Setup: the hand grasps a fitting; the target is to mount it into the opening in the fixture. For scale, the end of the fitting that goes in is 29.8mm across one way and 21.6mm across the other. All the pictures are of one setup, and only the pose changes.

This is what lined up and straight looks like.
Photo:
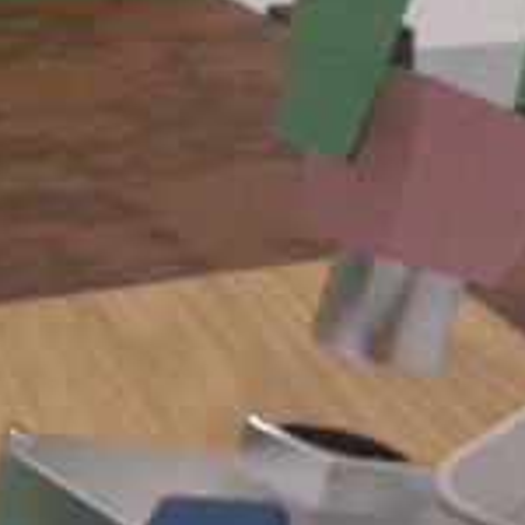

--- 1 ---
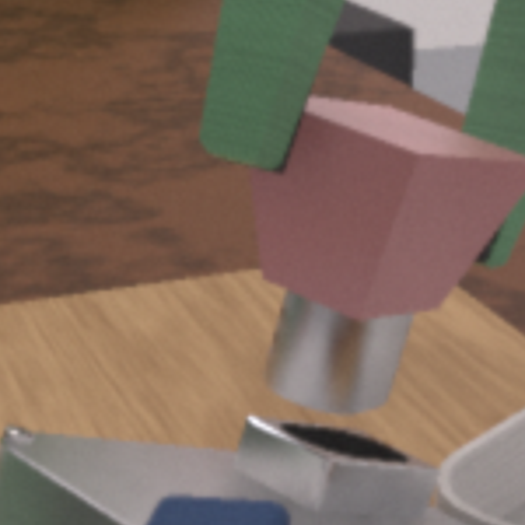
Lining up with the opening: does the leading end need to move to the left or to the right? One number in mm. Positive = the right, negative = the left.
7
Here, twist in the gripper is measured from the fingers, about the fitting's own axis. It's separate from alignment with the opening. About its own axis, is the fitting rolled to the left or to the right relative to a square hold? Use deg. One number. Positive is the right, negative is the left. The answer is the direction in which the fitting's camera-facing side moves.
18
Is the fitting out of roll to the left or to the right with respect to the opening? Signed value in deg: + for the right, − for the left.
17

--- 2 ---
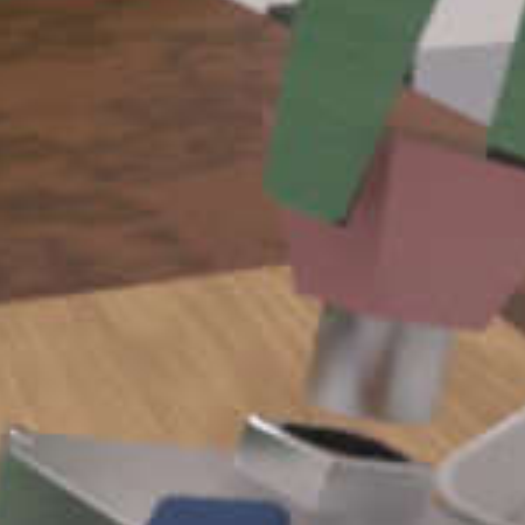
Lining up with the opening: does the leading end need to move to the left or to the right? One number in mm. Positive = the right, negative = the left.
-2
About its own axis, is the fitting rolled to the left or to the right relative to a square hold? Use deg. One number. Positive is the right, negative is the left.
-8
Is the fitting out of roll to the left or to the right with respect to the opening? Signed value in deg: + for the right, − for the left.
-2

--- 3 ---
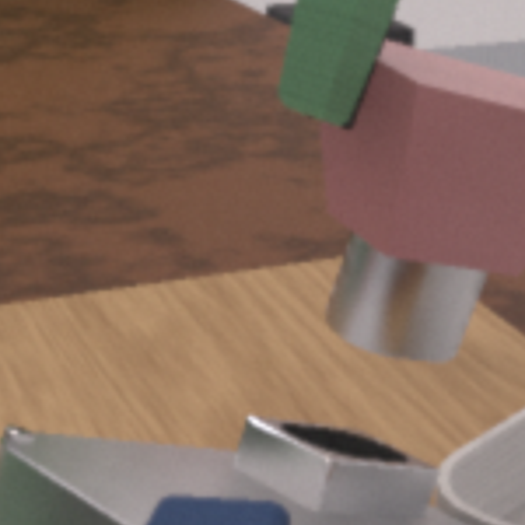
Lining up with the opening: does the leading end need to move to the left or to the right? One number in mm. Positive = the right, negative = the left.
-2
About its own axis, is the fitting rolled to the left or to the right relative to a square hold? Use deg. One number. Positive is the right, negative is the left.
1
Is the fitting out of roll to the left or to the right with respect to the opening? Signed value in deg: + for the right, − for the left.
-9
